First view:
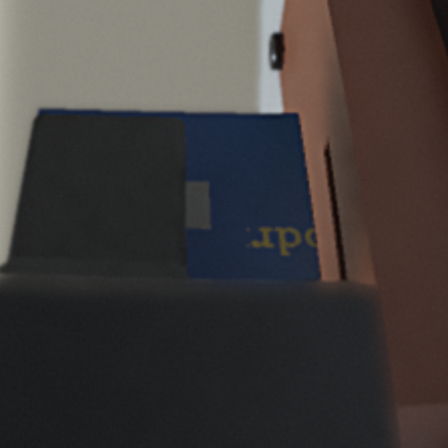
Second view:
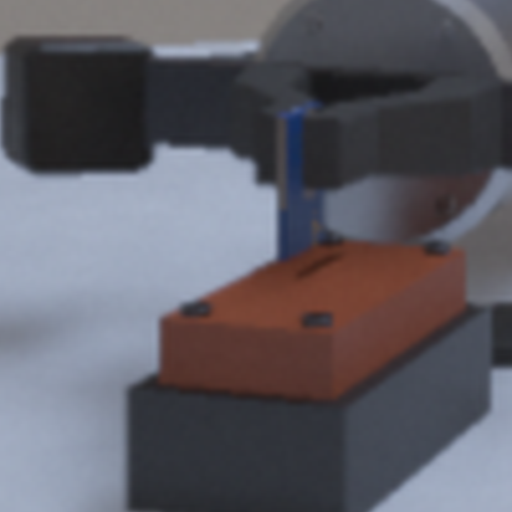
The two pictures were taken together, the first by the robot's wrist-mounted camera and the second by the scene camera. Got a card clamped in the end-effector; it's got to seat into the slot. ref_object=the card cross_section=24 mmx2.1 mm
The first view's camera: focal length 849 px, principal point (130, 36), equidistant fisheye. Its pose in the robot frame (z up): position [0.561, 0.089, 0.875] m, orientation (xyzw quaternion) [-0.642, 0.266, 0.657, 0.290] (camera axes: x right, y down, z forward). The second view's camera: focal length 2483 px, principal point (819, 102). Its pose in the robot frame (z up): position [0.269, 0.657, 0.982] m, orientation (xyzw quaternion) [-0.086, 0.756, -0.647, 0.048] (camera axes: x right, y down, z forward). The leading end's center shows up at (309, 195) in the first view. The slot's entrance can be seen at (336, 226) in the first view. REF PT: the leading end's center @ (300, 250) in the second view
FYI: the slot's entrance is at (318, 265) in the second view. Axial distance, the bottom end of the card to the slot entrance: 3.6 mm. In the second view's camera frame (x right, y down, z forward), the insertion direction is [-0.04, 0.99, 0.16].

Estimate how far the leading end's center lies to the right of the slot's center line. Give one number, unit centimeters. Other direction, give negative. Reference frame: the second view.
-0.38
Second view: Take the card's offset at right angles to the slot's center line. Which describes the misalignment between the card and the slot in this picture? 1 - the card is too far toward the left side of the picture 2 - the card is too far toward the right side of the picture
1
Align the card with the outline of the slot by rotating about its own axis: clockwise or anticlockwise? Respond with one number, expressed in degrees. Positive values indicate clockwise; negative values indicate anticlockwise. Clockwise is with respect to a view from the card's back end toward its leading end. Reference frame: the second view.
2.1
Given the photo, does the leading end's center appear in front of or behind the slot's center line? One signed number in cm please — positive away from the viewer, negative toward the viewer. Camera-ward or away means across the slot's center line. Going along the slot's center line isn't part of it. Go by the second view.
-0.06
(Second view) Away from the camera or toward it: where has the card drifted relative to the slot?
Toward it
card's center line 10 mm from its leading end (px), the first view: (221, 195)
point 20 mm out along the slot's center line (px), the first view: (164, 225)
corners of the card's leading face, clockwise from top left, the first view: (299, 113), (322, 279), (318, 290), (297, 124)
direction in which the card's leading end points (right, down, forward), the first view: [1.00, 0.02, -0.02]
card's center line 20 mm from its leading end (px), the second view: (300, 162)
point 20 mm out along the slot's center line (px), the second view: (318, 178)
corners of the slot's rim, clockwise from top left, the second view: (289, 277), (332, 253), (345, 254), (302, 278)
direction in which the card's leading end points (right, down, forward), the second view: [-0.03, 0.99, 0.15]
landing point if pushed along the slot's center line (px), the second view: (300, 266)
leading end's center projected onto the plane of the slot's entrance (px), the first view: (340, 195)
